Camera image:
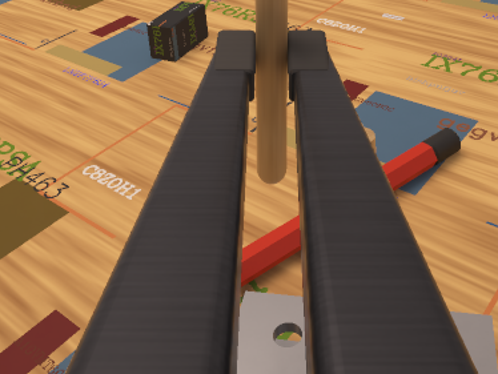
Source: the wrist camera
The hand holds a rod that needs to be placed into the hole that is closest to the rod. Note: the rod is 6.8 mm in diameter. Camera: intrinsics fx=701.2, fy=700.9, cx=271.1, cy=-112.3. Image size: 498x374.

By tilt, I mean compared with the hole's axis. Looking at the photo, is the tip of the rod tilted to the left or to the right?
To the left.

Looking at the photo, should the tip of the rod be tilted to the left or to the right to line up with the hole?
To the right.

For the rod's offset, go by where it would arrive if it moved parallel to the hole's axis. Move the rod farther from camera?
Yes

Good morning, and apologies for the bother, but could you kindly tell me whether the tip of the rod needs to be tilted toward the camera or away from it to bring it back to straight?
Toward

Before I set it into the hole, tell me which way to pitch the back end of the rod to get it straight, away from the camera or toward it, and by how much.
Away from the camera by 5°

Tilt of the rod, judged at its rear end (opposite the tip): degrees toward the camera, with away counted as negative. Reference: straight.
5°
